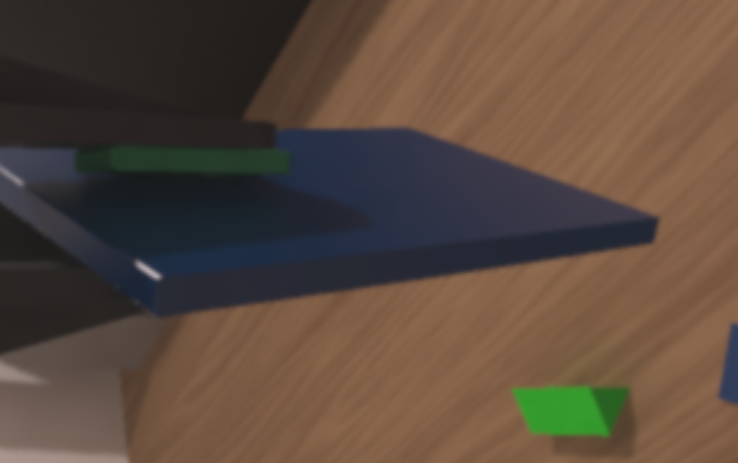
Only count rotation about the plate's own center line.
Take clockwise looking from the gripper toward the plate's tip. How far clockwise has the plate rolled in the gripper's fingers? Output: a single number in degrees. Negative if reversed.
17
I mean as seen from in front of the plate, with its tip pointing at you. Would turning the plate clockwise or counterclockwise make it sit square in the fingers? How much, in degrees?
17° clockwise
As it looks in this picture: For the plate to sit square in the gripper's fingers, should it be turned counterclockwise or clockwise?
counterclockwise
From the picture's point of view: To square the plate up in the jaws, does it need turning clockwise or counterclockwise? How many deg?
17° counterclockwise
